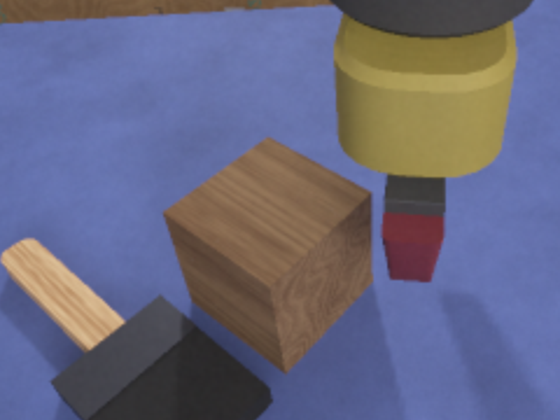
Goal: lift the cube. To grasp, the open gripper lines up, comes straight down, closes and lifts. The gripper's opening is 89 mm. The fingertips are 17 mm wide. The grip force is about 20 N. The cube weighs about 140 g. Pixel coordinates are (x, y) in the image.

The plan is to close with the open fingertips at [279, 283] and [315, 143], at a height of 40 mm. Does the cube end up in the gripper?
No.
